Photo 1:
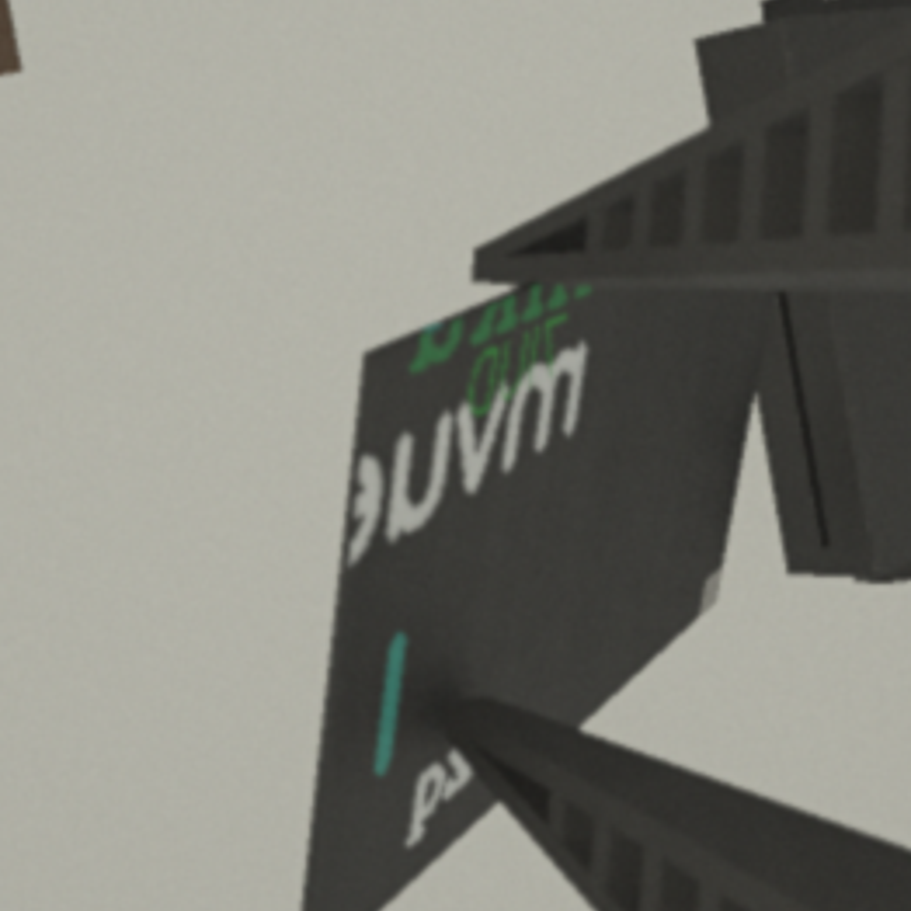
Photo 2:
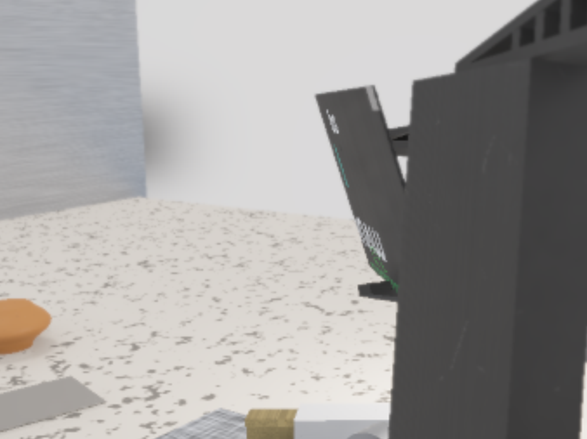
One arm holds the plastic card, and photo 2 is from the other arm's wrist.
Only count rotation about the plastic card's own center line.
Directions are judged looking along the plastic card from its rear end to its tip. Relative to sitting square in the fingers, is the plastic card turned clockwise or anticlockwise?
Clockwise
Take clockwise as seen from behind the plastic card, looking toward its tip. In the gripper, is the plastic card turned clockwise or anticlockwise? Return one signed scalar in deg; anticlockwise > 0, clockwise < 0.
-13
